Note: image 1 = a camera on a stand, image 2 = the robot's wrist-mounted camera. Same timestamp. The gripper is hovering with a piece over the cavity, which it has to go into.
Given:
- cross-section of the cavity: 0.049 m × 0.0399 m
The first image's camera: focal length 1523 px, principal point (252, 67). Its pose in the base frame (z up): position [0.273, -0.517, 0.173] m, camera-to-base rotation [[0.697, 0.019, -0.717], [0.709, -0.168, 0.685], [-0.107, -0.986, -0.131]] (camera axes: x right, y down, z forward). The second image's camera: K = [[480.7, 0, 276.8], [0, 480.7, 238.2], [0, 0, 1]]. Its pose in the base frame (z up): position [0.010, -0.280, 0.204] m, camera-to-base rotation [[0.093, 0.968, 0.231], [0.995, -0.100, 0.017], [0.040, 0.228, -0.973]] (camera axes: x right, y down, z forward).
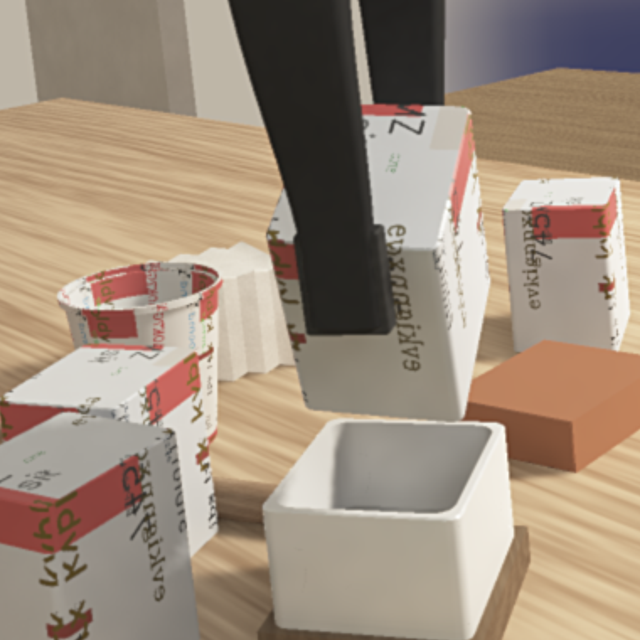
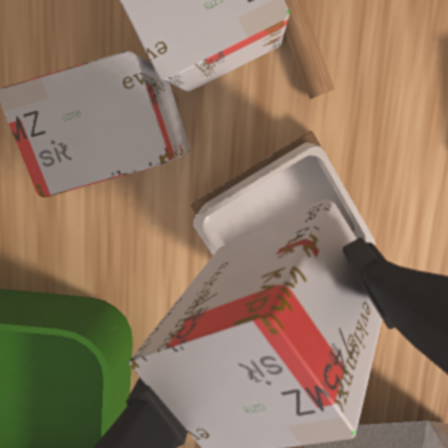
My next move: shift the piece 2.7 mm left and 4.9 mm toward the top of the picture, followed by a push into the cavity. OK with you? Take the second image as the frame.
Not yet. Tilt the piece's tail end 21° right and 18° toward the top of the picture, pivoting on its leading end. Then make that move, and push it straight in.
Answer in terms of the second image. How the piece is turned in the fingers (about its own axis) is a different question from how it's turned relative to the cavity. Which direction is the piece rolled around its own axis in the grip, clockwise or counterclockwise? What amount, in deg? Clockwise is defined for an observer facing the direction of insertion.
Counterclockwise, 1°
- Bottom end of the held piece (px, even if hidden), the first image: (399, 341)
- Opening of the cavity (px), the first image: (388, 463)
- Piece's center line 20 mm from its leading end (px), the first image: (388, 276)
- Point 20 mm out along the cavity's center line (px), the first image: (379, 379)
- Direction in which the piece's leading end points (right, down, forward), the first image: [0.17, 0.80, 0.58]
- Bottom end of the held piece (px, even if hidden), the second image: (299, 270)
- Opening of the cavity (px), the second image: (285, 233)
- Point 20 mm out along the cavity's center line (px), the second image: (288, 247)
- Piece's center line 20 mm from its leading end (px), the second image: (278, 312)
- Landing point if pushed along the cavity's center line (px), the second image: (292, 247)
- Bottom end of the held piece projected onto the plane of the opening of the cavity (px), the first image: (412, 465)
